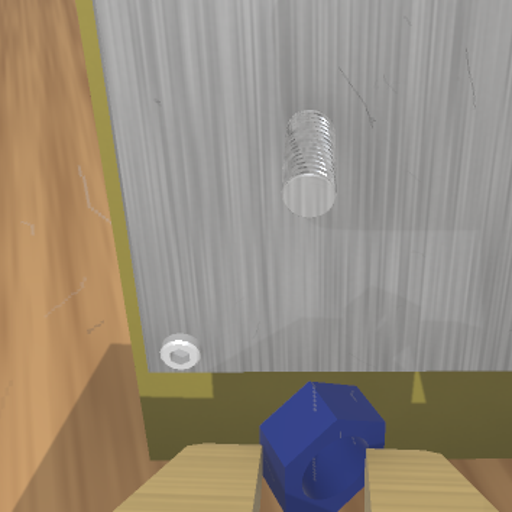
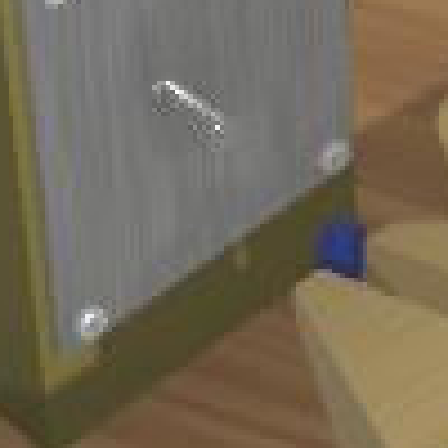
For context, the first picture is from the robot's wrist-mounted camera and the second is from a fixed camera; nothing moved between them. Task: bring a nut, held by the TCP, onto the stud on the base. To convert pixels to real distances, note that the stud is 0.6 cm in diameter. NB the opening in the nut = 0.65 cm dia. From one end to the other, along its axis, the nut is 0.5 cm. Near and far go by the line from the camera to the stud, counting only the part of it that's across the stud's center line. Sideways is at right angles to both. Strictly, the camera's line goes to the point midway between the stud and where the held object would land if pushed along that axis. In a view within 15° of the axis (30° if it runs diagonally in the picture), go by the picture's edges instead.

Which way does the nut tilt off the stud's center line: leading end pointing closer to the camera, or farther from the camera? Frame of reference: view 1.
farther

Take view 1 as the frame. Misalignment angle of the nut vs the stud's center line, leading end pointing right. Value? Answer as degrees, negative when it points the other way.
-29

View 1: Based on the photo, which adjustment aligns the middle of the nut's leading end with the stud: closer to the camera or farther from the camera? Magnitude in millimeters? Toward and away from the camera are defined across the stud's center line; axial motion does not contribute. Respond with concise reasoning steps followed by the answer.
View 1: leading end at (307, 426), stud at (309, 196)
View 2: leading end at (325, 252), stud at (223, 137)
Let g be the gap along the axis, d the offset away from view 1's camera, and s the offset to the right in view 1
s ≈ 0.2 mm
In view 1 it looks 20.4 mm out along the axis: 0.58 g + 0.82 d = 20.4
In view 2 it looks 22.2 mm out along the axis: 0.83 g + 0.45 d + 0.32 s = 22.2
Solving: g = 21.4 mm, d = 9.8 mm
Final answer: 9.8 mm closer

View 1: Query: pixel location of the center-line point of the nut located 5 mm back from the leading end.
(335, 467)

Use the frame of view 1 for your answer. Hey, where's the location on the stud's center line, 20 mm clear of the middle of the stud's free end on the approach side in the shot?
(306, 335)

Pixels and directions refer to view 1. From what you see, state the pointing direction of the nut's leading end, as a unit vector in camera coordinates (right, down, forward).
[-0.49, -0.38, 0.79]

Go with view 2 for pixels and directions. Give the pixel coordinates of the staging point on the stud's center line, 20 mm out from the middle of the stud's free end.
(316, 201)

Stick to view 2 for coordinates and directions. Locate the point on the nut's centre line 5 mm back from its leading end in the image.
(357, 257)

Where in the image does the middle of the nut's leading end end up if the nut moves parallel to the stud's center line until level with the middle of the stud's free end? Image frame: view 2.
(227, 183)

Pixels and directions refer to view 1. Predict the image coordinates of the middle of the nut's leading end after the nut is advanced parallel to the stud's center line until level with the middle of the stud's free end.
(309, 268)

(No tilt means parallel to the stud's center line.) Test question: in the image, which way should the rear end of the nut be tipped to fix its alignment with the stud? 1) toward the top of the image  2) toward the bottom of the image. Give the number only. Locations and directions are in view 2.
2

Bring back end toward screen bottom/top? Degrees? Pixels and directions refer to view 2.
Toward screen bottom, 26°
